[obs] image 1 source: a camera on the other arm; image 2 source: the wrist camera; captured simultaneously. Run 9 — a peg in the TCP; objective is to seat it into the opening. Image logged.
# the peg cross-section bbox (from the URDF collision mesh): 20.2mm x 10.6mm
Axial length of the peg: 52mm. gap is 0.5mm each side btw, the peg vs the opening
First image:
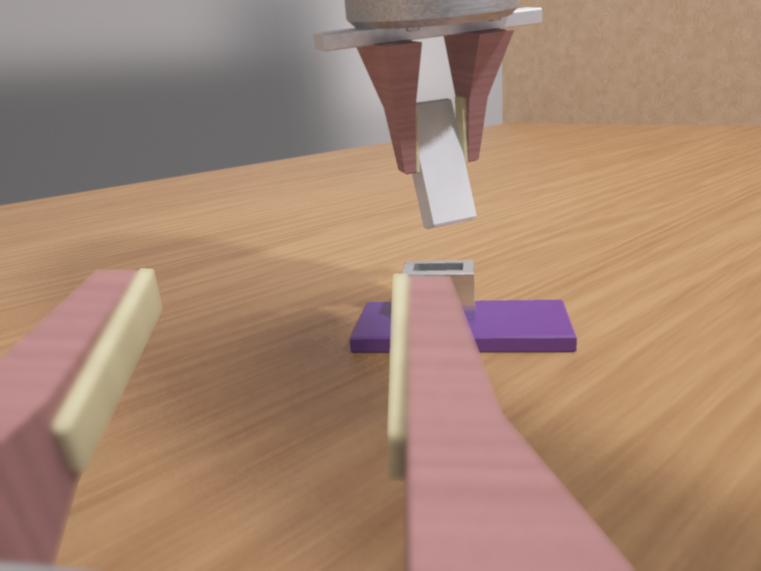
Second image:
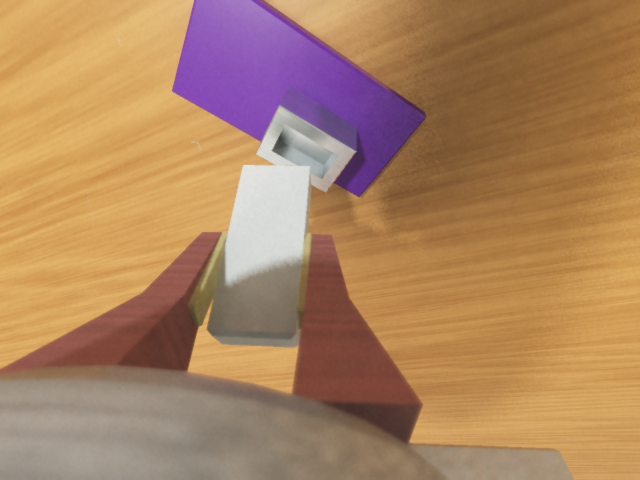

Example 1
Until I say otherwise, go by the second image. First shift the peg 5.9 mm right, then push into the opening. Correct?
No. Swing the peg's back end 8° left and 16° toward the camera, pivoting on its tip. Twist it 30° clockwise, as seen from its back end. Then make that move, and push it straight in.
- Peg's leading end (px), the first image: (450, 224)
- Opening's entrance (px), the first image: (438, 266)
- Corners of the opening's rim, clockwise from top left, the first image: (414, 263), (463, 262), (463, 270), (412, 271)
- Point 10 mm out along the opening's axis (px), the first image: (437, 244)
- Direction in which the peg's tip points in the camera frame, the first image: [0.22, 0.98, 0.03]
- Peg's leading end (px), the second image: (279, 174)
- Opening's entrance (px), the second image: (304, 153)
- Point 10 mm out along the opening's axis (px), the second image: (300, 167)
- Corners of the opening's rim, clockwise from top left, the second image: (285, 124), (338, 155), (321, 179), (271, 150)
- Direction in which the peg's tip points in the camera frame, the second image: [0.05, -0.86, 0.51]
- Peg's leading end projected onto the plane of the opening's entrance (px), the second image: (288, 148)
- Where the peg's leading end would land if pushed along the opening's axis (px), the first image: (451, 265)
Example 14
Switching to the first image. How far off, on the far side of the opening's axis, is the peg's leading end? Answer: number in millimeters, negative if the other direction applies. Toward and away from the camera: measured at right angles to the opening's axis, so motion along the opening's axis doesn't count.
1.2
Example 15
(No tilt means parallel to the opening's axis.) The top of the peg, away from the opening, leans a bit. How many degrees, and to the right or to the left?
10° to the left
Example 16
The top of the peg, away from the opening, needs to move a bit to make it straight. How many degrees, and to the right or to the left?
10° to the right
